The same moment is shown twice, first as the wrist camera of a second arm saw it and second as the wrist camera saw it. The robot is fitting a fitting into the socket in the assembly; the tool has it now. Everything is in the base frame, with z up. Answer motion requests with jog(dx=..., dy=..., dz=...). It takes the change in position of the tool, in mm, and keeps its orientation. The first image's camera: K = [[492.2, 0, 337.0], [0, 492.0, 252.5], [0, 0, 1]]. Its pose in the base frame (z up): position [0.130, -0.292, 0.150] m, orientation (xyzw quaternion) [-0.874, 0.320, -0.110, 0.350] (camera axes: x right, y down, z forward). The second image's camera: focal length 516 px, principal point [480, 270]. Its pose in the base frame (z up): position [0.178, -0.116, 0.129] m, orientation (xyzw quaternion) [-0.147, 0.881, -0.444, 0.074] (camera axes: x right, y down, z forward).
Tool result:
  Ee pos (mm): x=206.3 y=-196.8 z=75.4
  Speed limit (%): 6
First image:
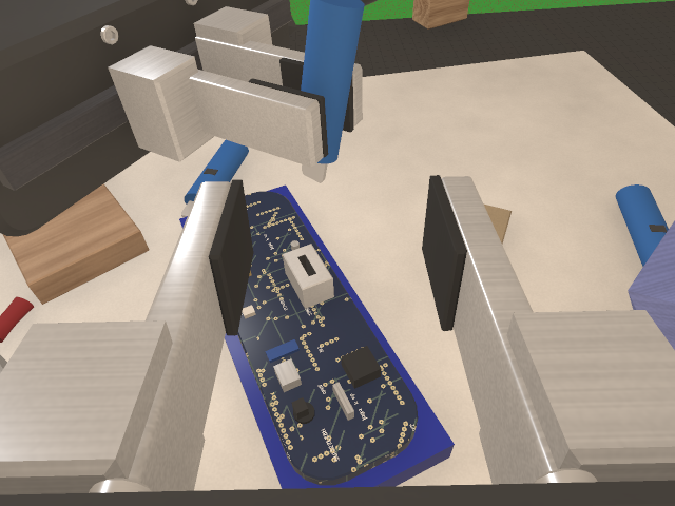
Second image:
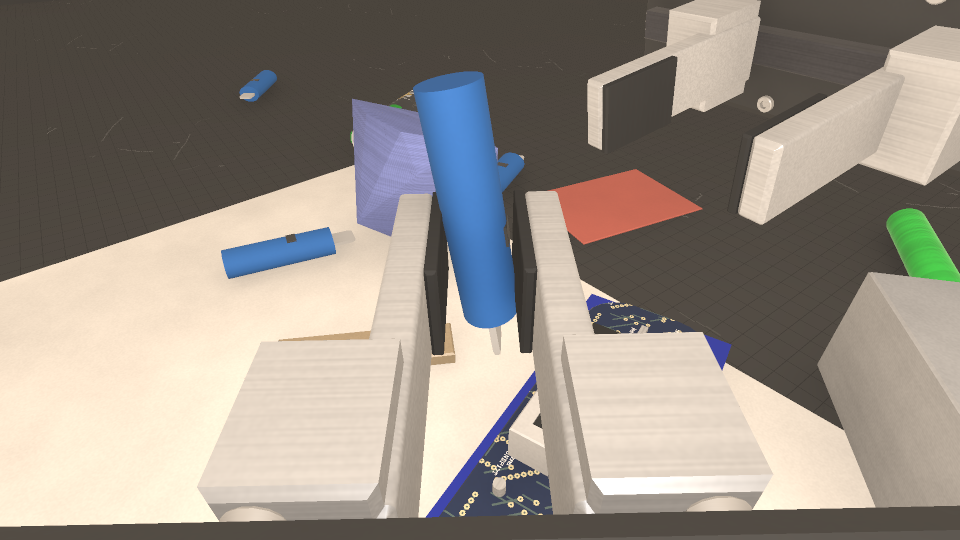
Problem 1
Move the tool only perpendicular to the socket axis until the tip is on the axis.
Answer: jog(dx=-10.7, dy=-7.7, dz=0.0)

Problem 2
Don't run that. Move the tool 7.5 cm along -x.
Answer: jog(dx=-75.0, dy=0.0, dz=0.0)
